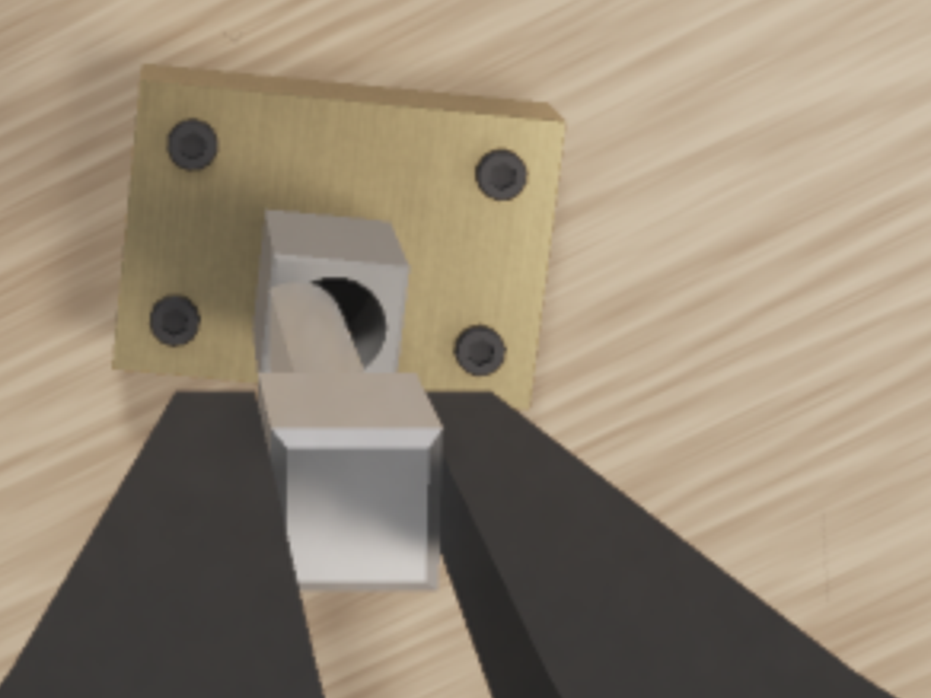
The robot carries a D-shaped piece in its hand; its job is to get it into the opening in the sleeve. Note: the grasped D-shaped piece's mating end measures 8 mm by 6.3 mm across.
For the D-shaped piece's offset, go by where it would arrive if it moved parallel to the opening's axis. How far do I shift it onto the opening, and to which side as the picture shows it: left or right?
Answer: 3.4 mm to the right

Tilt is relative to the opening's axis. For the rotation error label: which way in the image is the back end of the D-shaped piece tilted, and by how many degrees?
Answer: Right, 2°

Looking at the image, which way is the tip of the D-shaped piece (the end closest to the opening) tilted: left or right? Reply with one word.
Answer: left

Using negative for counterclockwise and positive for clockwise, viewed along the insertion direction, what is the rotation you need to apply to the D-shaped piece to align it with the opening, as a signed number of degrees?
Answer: +5°

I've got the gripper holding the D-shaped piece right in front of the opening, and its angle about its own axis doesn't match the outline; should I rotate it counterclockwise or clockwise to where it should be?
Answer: Rotate it 5° clockwise.
